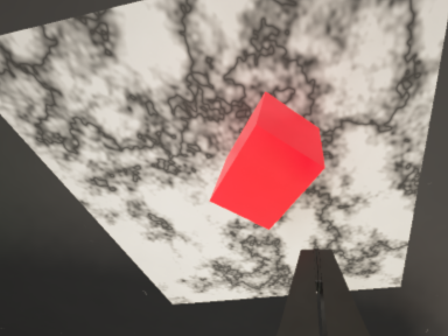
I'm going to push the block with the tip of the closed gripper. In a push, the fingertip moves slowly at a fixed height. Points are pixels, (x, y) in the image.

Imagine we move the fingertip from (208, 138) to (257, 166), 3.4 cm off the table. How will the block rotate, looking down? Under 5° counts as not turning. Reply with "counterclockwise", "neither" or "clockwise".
neither
